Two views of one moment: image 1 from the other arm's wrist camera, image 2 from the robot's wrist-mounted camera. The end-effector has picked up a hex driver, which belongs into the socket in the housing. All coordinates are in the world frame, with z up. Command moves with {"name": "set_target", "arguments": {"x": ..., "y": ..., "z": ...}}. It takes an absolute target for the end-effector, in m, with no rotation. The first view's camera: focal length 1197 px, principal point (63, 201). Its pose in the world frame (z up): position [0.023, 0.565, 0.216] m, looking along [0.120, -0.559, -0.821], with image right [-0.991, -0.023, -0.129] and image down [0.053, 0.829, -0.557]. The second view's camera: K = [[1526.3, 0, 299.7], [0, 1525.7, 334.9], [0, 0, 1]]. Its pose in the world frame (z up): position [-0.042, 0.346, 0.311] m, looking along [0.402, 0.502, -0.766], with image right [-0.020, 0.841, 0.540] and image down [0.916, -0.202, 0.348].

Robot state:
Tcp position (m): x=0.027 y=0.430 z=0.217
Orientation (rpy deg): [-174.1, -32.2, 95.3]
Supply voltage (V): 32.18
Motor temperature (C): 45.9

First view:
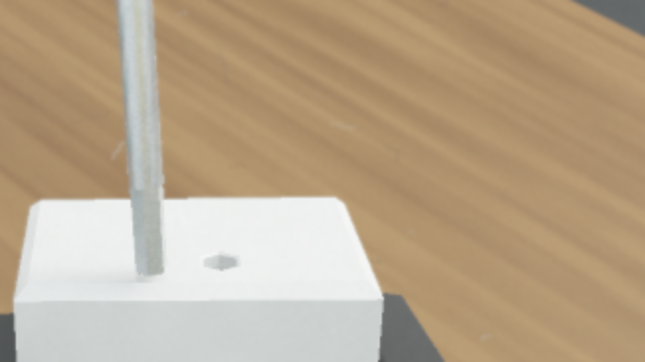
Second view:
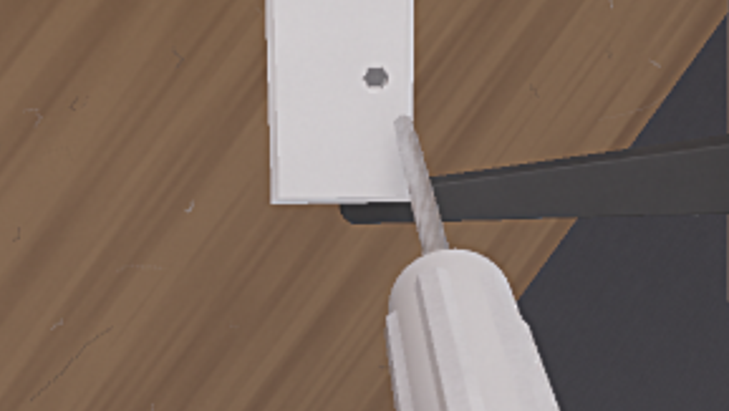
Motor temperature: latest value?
45.9 C
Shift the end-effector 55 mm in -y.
{"name": "set_target", "arguments": {"x": 0.027, "y": 0.375, "z": 0.217}}
